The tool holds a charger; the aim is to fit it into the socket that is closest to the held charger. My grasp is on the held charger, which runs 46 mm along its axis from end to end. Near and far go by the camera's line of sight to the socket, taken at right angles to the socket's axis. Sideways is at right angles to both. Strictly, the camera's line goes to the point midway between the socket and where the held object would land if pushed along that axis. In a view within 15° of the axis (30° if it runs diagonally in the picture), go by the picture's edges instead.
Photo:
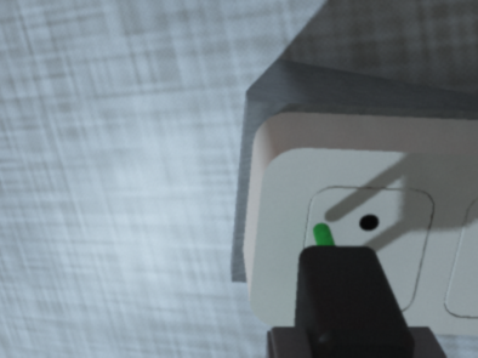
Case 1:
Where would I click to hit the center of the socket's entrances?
[363, 253]
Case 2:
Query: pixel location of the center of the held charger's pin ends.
[318, 260]
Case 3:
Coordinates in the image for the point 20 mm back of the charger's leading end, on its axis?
[333, 315]
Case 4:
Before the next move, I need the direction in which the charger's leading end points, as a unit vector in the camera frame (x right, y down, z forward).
[0.03, -0.31, 0.95]
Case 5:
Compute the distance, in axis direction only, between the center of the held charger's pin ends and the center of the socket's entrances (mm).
2.4
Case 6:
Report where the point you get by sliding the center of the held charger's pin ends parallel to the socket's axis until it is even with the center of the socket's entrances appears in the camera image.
[316, 254]
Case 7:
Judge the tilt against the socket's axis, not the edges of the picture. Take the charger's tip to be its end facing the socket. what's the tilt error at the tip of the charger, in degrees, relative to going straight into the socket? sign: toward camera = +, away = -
-2.7°
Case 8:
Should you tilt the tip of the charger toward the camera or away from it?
toward
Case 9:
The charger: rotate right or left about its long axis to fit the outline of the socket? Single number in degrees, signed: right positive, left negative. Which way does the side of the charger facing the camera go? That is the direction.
2.8
